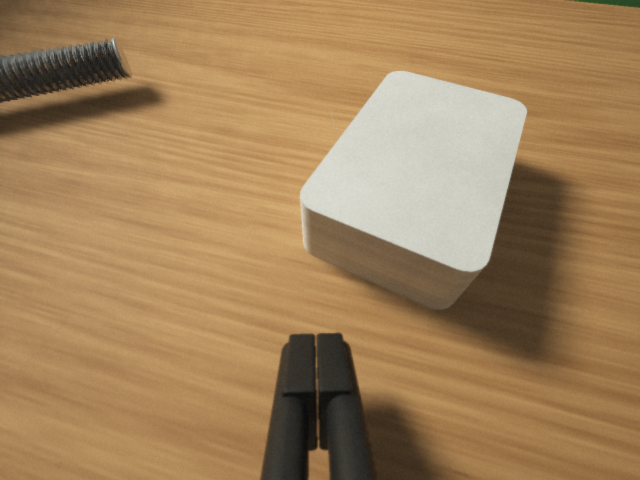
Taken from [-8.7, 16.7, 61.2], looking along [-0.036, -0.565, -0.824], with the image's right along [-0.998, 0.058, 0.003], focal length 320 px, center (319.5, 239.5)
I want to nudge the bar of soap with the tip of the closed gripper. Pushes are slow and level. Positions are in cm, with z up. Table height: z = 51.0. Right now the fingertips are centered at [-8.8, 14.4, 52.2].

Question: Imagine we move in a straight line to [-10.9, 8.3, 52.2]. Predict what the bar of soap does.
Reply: It slides, and turns clockwise by about 15° (seen from above).
